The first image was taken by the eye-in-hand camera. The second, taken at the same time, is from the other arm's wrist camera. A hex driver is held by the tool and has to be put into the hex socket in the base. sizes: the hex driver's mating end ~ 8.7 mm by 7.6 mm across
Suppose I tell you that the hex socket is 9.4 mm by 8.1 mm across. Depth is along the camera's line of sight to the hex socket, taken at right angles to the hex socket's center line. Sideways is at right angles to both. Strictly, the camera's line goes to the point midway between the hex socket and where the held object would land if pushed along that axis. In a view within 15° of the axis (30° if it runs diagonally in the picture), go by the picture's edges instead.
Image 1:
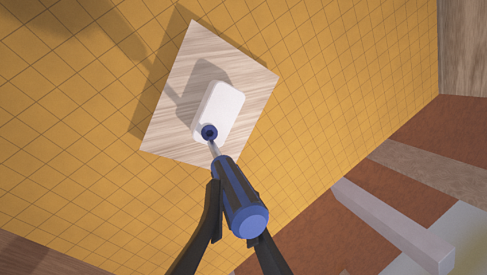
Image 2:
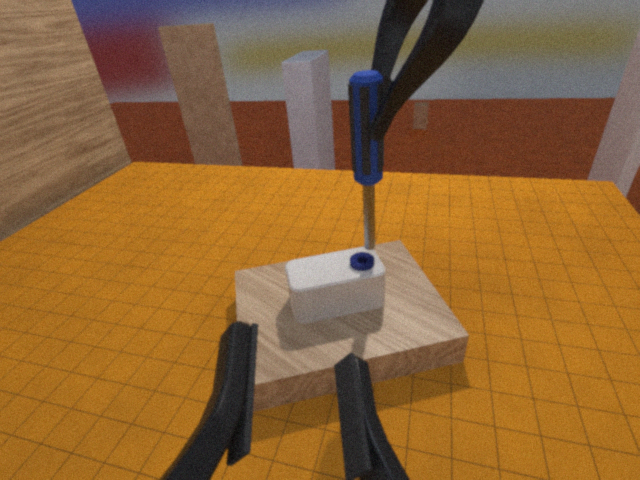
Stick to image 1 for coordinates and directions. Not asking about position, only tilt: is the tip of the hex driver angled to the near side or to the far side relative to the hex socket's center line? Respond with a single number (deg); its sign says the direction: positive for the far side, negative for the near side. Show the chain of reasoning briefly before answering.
Tip at [210, 142]
50 mm back along its center line: [219, 160]
If it were straight, that would be at [220, 162]
The difference has a component of 1.8 px to the near side
At about 0.98 px/mm, that's 1.8 / 0.98 = 1.8 mm
Its tail end leans asin(1.8 / 50) = 2° that way, so its tip points to the far side
=> +2
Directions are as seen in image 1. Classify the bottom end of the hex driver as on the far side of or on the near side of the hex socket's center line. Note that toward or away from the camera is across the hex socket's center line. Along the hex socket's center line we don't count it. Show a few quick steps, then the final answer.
Image 1: tip at [210, 142], hex socket at [209, 133]
Image 2: tip at [370, 247], hex socket at [362, 259]
Let g be the gap along the axis, d the offset away from image 1's camera, and s the offset to the right in image 1
s ≈ -3.6 mm
In image 1 it looks 9.6 mm out along the axis: 0.35 g + 0.94 d + 0.02 s = 9.6
In image 2 it looks 9.1 mm out along the axis: 0.8 g + 0.55 d + 0.24 s = 9.1
Solving: g = 7.2 mm, d = 7.6 mm
=> far side
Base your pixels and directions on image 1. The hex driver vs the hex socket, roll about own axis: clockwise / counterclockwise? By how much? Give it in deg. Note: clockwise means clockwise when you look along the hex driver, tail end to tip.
Hard to tell from this view: probably between 12° clockwise and 19° counterclockwise. A closer look or another angle would help.
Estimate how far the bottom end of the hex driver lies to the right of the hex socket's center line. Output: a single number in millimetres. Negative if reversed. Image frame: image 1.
-3.6
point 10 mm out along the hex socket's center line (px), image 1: [211, 136]
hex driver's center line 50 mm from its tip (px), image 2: [368, 191]
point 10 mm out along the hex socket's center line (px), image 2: [361, 248]
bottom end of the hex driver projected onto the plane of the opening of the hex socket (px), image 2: [370, 255]
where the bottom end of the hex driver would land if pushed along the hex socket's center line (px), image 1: [209, 140]
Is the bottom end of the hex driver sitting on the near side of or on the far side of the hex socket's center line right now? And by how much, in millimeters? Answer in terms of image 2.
far side, 5.6 mm
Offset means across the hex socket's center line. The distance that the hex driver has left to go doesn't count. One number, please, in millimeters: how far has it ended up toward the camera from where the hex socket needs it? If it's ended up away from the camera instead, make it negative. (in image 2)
-5.6 mm
